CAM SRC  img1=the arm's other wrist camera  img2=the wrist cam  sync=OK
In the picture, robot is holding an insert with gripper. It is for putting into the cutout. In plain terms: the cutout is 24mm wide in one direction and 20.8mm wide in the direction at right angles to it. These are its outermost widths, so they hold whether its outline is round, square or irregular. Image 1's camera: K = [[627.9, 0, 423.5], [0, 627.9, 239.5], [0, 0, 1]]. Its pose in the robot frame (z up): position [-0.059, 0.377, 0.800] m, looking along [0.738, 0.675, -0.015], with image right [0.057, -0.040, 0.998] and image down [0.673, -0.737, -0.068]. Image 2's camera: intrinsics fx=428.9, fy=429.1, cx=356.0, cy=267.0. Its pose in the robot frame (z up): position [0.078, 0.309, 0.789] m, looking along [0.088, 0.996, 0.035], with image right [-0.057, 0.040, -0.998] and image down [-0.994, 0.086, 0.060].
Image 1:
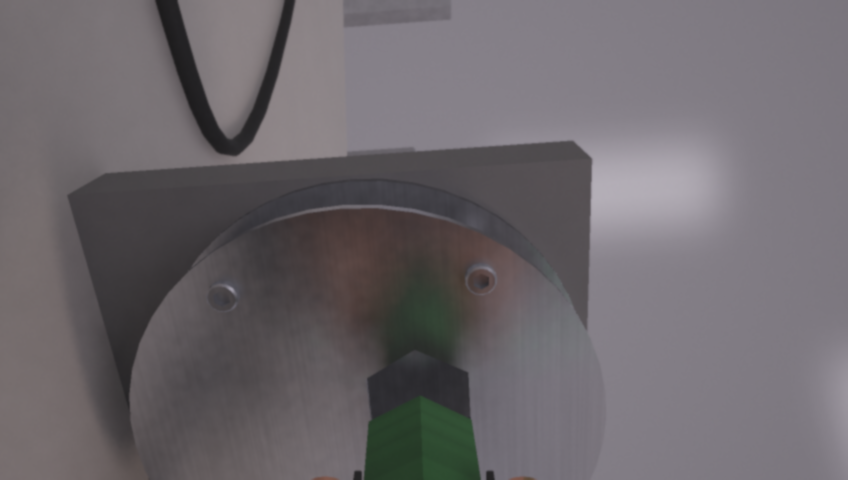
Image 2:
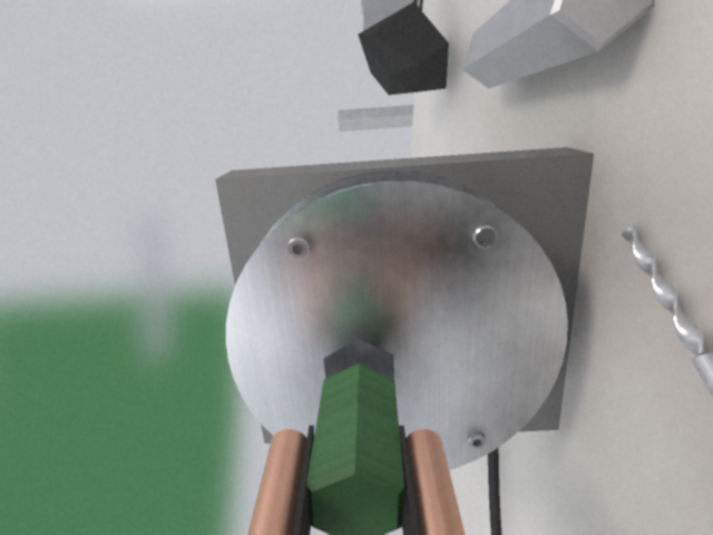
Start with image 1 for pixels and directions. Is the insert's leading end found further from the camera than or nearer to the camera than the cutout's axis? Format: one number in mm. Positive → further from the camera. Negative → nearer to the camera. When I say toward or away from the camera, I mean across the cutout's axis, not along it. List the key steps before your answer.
Image 1: tip at (420, 440), cutout at (419, 400)
Image 2: tip at (359, 394), cutout at (359, 373)
Let g be the gap along the axis, d the offset away from image 1's camera, and s the offset to the right in image 1
s ≈ 0.1 mm
In image 1 it looks 7.4 mm out along the axis: 0.58 g + 0.81 d = 7.4
In image 2 it looks 5.5 mm out along the axis: 0.58 g - 0.82 d = 5.5
Solving: g = 11.1 mm, d = 1.2 mm
So: 1.2
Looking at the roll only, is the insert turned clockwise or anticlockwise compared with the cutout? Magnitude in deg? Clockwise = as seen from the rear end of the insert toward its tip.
Clockwise, 4 deg
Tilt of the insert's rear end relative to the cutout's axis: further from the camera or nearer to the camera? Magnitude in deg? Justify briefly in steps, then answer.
If it were straight, the insert would be seen about 39° from end-on
It's seen about 39° from end-on
Its rear end leans 39 - 39 = 0°
So: 0 deg
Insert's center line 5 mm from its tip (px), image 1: (420, 458)
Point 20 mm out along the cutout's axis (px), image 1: (419, 469)
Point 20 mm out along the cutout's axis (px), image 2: (359, 420)
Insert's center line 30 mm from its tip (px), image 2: (355, 485)
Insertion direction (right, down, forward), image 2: [0.01, -0.36, 0.93]
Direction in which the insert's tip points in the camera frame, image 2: [0.03, -0.36, 0.93]
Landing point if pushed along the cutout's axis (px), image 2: (359, 370)
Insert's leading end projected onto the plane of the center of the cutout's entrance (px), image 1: (419, 404)
